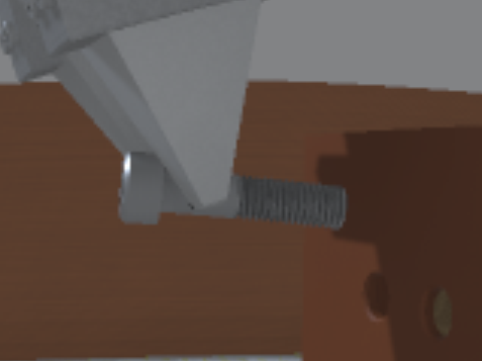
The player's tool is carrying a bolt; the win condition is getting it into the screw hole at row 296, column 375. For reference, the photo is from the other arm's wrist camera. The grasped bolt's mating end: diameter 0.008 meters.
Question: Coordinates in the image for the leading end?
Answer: (340, 208)
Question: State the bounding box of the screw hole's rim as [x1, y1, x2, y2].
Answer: [364, 274, 387, 318]
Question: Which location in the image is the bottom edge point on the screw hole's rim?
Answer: (375, 318)
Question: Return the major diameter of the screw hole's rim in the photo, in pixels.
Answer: 45 px
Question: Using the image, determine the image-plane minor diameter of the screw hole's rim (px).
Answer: 23 px
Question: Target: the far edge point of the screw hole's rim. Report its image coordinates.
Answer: (364, 295)
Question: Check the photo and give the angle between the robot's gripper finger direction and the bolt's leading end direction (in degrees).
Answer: 68°
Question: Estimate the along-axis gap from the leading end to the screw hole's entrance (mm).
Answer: 7 mm
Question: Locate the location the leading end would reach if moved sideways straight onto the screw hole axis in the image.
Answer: (341, 297)
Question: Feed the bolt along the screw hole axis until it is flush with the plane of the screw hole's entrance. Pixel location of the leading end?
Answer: (375, 208)
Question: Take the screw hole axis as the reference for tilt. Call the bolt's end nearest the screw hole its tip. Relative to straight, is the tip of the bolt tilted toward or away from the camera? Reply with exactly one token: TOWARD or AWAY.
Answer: TOWARD
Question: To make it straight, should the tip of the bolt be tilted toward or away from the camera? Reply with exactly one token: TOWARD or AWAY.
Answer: AWAY
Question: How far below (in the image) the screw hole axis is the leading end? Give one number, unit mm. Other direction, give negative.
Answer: -16
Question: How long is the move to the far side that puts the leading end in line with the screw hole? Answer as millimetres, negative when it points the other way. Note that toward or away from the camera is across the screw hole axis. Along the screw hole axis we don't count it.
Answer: 1
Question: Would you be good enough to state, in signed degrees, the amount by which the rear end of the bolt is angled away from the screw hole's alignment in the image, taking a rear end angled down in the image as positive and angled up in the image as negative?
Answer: -7°
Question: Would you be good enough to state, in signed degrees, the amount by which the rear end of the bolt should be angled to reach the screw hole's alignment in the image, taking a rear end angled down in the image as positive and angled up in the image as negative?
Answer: +7°
